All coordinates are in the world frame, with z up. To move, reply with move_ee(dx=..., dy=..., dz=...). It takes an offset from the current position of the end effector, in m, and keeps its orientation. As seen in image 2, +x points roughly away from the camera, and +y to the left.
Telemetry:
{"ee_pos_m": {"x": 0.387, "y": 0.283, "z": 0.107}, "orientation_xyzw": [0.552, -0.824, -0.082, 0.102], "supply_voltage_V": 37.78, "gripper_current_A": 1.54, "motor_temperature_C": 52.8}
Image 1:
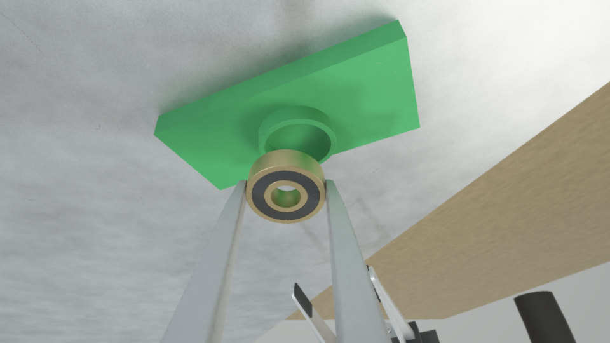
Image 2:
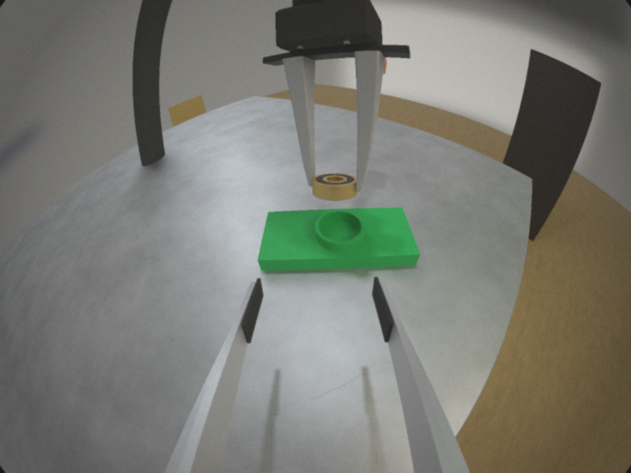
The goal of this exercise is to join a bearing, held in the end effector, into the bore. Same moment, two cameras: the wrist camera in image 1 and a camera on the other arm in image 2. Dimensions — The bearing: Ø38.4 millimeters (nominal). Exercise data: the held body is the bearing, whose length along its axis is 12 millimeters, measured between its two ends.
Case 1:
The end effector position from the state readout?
{"x": 0.387, "y": 0.283, "z": 0.107}
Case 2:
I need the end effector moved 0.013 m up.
move_ee(dx=0.000, dy=0.000, dz=0.013)
